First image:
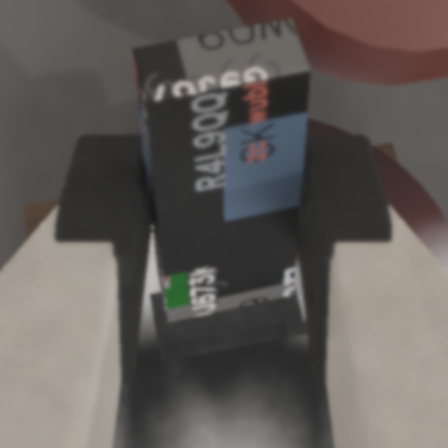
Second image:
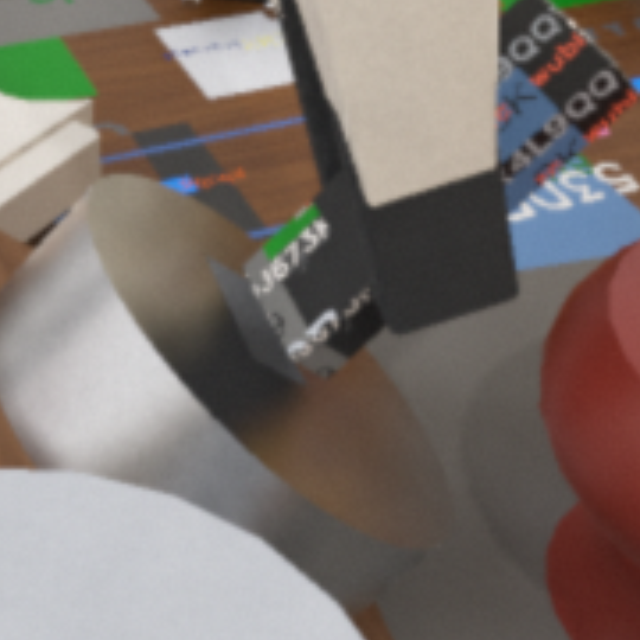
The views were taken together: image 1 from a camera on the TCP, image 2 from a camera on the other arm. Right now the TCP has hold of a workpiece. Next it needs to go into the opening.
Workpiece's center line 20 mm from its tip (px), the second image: (400, 212)
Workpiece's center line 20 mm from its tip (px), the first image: (223, 206)
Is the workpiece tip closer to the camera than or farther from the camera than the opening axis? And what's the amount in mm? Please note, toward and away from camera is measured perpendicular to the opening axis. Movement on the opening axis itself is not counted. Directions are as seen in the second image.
2 mm farther
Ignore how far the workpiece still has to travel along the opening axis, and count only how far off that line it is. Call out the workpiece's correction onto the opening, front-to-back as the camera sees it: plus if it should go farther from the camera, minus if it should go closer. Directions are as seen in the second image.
-2 mm
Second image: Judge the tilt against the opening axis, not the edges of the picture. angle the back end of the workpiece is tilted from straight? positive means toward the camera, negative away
-2°
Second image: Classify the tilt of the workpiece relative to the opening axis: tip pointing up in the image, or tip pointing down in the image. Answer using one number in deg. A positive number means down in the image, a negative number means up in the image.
-1
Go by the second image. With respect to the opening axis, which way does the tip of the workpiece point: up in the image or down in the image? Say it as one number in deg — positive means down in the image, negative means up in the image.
-1
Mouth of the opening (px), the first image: (227, 313)
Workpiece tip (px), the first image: (225, 285)
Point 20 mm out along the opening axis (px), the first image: (228, 241)
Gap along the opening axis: 1 mm
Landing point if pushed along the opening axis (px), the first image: (225, 290)
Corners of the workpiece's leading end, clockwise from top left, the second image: (240, 268), (276, 290), (326, 380), (289, 359)
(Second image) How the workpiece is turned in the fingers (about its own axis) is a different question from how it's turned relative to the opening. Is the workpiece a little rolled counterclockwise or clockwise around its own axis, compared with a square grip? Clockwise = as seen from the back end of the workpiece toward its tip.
Counterclockwise
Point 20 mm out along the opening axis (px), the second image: (370, 204)
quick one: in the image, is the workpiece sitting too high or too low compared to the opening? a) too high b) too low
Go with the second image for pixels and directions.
b
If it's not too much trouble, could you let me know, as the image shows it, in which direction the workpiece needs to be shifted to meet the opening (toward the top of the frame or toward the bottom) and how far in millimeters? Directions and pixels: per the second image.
Toward the top of the frame, 3 mm
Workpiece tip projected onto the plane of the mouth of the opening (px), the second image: (274, 331)
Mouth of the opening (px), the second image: (255, 319)
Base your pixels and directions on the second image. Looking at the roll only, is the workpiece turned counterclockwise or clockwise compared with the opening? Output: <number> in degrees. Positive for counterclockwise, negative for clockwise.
2
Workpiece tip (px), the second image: (282, 323)
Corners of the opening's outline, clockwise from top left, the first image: (149, 293), (290, 268), (307, 333), (160, 361)
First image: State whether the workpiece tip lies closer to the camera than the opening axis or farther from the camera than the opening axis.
Farther
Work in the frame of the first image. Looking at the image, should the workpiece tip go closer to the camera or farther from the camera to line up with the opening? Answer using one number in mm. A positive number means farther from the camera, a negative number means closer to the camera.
-3
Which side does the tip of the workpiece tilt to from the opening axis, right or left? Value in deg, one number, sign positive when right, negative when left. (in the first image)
1
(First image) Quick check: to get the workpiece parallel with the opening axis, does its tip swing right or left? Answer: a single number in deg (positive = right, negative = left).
-1
